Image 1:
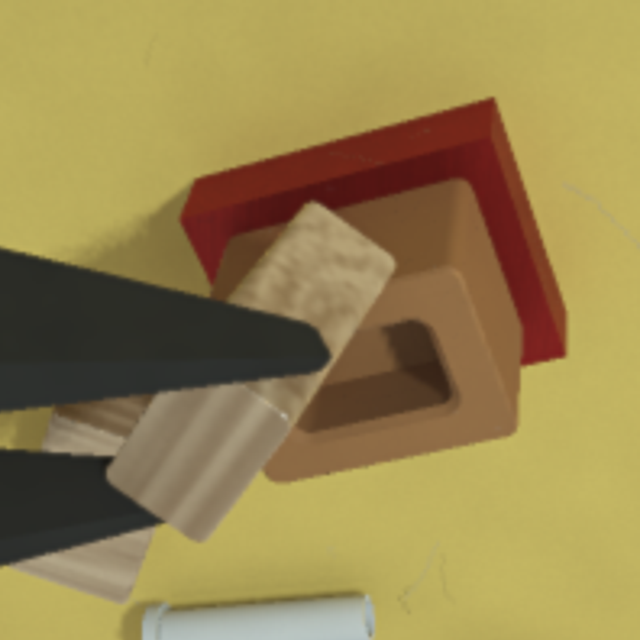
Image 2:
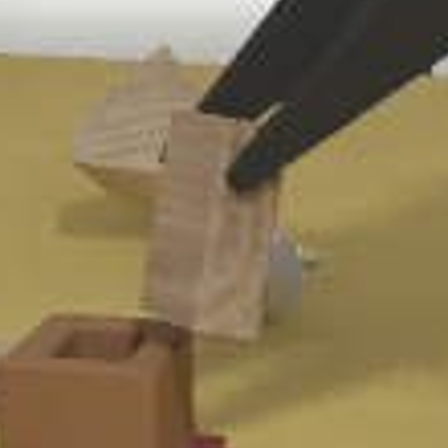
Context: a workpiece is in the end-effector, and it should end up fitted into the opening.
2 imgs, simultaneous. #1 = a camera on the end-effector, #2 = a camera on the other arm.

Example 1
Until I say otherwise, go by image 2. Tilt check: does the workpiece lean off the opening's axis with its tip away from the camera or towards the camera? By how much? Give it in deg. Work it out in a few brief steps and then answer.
If it were straight, the workpiece would be seen about 76° from end-on
It's seen about 84° from end-on
Its rear end leans 84 - 76 = 8° away from the camera, so its tip points towards the camera
Answer: towards, 8°

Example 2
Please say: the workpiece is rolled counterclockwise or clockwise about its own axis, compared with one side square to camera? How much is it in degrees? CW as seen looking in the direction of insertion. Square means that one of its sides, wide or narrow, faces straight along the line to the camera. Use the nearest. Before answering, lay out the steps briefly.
Across its tip, its midline runs from (164, 319) to (229, 328)
Square to the camera, that would run from (159, 316) to (234, 331)
So it's rolled about 30° counterclockwise
Answer: counterclockwise, 30°

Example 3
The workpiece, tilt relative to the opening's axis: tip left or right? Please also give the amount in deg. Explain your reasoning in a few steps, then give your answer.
Tip at (196, 324)
30 mm back along its center line: (230, 118)
If it were straight, that would be at (195, 116)
The difference has a component of 35.8 px right
At about 6.85 px/mm, that's 35.8 / 6.85 = 5.2 mm
Its rear end leans asin(5.2 / 30) = 10° that way, so its tip points left
Answer: left, 10°

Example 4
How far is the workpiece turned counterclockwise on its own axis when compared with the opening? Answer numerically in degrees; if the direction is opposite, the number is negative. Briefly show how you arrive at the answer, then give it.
Across its tip, its midline runs from (164, 319) to (229, 328)
Matched to the opening, that would run from (160, 316) to (233, 332)
So it's rolled about 40° counterclockwise
Answer: 40

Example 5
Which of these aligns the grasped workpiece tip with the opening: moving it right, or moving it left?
left

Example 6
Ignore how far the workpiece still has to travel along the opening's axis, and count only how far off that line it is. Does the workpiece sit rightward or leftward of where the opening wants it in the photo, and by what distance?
Rightward, 14.3 mm

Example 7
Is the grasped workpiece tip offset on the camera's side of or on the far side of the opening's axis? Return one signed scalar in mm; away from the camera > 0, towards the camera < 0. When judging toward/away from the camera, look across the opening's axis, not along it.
-4.1

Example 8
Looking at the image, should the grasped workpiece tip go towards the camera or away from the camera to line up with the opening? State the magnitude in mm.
away, 4.1 mm
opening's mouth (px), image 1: (358, 383)
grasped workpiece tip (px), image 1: (312, 290)
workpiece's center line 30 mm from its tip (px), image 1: (194, 451)
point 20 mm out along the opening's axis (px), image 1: (335, 505)
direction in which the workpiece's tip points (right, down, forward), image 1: [0.29, -0.50, 0.81]
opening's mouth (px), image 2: (99, 340)
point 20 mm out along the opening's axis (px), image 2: (98, 205)
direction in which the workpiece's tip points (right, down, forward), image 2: [-0.18, 0.97, -0.13]
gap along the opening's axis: 3.7 mm
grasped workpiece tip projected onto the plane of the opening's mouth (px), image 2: (197, 349)
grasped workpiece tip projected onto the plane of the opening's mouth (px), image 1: (317, 271)

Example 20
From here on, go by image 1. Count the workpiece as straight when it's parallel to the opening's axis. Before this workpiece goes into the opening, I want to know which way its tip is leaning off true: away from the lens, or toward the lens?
Away from the lens

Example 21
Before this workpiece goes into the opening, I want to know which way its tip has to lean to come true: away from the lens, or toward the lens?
Toward the lens

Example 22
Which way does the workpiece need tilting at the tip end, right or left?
Left

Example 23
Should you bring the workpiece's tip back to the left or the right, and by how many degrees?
The left, 12°
